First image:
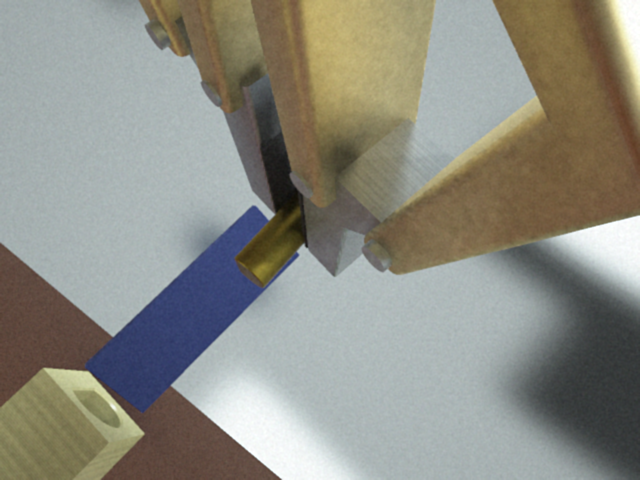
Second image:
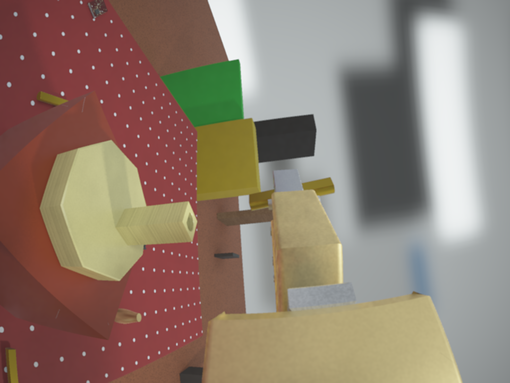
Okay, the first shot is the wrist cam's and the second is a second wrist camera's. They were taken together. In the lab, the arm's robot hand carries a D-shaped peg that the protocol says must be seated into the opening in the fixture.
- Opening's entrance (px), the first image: (97, 403)
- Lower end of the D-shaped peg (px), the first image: (246, 272)
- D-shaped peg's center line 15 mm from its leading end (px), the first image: (291, 223)
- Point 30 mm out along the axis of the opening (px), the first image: (220, 283)
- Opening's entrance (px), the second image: (190, 221)
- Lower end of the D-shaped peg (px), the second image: (250, 202)
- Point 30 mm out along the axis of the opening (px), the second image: (239, 216)
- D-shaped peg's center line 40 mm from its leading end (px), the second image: (316, 188)
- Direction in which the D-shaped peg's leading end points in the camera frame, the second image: [-0.97, 0.21, 0.12]
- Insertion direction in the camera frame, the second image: [-0.98, 0.12, 0.13]
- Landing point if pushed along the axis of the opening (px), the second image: (193, 208)
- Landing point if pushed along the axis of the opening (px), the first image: (117, 399)
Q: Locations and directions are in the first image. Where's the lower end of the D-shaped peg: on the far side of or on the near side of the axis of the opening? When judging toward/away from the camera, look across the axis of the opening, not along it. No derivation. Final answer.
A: Far side
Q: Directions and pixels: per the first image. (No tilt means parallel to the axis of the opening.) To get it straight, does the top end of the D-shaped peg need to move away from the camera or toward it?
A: Toward
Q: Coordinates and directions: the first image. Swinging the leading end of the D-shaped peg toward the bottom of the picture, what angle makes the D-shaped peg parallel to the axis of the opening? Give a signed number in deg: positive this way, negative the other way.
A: -3
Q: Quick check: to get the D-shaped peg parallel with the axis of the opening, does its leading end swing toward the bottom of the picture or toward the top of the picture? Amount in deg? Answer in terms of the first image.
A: Up, 3 degrees
